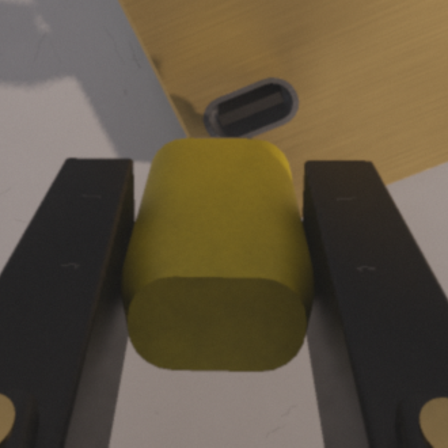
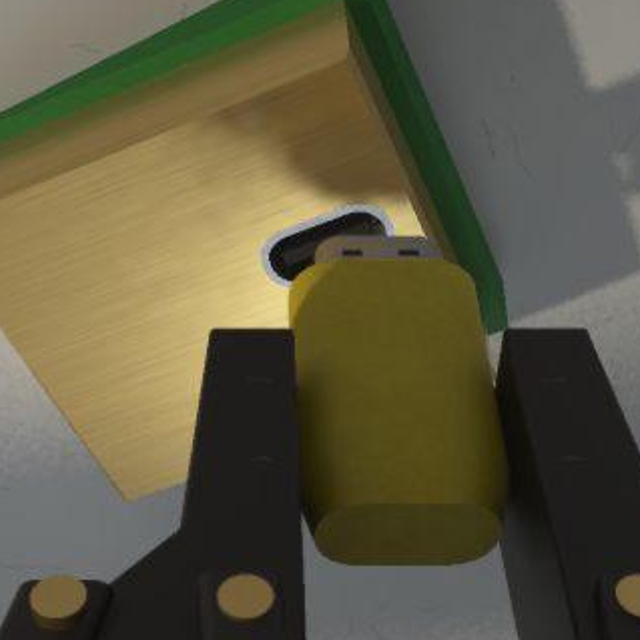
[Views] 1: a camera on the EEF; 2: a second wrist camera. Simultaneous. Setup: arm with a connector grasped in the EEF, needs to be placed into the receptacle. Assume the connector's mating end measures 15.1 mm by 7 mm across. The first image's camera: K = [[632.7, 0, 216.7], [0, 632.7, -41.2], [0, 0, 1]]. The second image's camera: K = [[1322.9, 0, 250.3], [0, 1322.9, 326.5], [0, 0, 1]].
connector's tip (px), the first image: (220, 156)
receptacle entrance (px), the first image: (250, 111)
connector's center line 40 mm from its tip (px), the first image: (216, 314)
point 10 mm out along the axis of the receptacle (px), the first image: (253, 139)
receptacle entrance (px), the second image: (327, 247)
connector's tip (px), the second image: (376, 255)
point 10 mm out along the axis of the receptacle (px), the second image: (331, 293)
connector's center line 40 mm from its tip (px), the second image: (406, 522)
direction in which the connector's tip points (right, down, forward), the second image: [-0.01, -0.71, 0.70]
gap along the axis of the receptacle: 8.0 mm
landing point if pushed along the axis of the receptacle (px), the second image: (371, 219)
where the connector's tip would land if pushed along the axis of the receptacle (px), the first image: (220, 132)
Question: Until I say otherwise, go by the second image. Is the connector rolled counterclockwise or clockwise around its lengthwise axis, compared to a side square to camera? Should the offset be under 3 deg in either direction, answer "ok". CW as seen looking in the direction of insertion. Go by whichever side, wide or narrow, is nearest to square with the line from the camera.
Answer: clockwise
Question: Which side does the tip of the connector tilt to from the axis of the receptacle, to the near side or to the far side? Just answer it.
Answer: near side
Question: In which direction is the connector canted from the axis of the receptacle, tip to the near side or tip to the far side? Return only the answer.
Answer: near side
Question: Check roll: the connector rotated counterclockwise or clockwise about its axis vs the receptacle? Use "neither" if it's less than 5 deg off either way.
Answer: clockwise
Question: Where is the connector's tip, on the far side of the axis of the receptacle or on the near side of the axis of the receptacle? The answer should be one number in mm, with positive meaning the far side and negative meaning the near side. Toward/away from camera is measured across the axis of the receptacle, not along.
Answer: -3.6
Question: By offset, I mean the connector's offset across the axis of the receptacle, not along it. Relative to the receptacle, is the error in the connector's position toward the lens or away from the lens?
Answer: Toward the lens
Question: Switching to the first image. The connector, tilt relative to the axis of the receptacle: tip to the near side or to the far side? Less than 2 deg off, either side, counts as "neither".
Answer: far side
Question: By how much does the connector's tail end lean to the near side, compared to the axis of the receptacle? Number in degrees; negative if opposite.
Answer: 7
